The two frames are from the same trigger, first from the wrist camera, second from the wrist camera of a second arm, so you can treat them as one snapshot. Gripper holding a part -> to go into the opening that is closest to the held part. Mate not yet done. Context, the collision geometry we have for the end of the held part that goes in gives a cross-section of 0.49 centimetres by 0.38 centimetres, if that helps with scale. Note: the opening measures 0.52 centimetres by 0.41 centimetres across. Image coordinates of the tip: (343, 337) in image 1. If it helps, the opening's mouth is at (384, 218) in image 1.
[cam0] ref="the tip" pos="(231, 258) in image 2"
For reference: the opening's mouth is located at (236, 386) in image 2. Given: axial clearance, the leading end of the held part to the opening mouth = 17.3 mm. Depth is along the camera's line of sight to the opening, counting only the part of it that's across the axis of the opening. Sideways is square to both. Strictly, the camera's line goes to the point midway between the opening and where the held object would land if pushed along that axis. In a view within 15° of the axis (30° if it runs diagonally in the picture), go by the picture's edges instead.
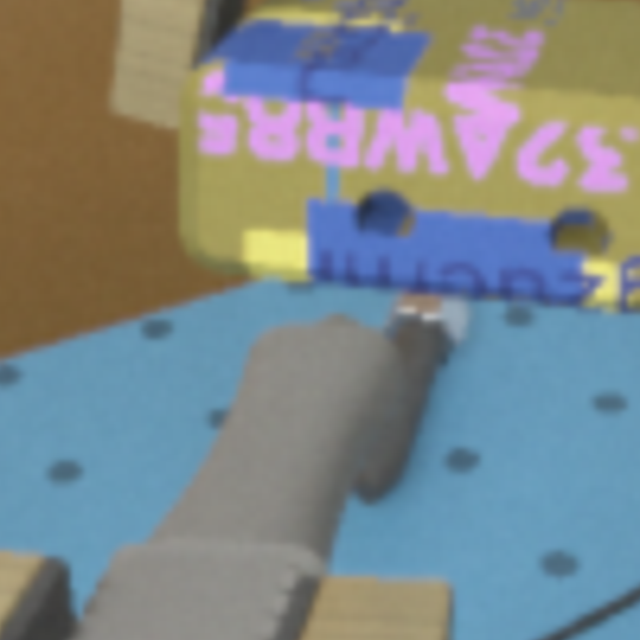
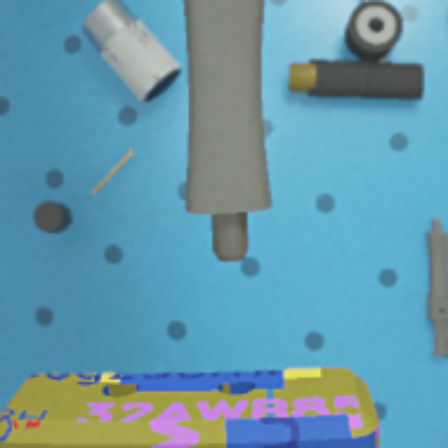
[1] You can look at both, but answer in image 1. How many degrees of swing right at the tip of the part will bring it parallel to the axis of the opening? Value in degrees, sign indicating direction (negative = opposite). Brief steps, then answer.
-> Tip at (343, 337)
30 mm back along its center line: (257, 522)
If it were straight, that would be at (253, 522)
The difference has a component of 3.2 px right
At about 16.02 px/mm, that's 3.2 / 16.02 = 0.2 mm
Its back end leans asin(0.2 / 30) = 0° that way
Answer: 0
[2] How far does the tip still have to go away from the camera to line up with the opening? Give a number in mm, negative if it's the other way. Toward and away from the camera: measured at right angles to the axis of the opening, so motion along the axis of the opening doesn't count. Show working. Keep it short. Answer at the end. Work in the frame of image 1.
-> Image 1: tip at (343, 337), opening at (384, 218)
Image 2: tip at (231, 258), opening at (236, 386)
Let g be the gap along the axis, d the offset away from image 1's camera, and s the offset to the right in image 1
s ≈ 1.3 mm
In image 1 it looks 9.6 mm out along the axis: 0.38 g + 0.93 d - 0.01 s = 9.6
In image 2 it looks 17.2 mm out along the axis: 0.91 g + 0.38 d + 0.19 s = 17.2
Solving: g = 17.3 mm, d = 3.3 mm
Answer: -3.3
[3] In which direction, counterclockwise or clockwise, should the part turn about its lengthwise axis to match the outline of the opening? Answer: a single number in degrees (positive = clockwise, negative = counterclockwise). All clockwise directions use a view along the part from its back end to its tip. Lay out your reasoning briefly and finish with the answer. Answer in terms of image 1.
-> Across its tip, its midline runs from (320, 338) to (366, 337)
Matched to the opening, that would run from (319, 335) to (366, 340)
So it's rolled about 7° counterclockwise
Answer: 7
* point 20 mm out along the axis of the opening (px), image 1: (338, 308)
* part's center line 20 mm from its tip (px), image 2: (225, 109)
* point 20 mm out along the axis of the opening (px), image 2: (228, 245)
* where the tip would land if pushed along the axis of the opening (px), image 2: (238, 376)
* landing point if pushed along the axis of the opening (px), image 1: (382, 257)
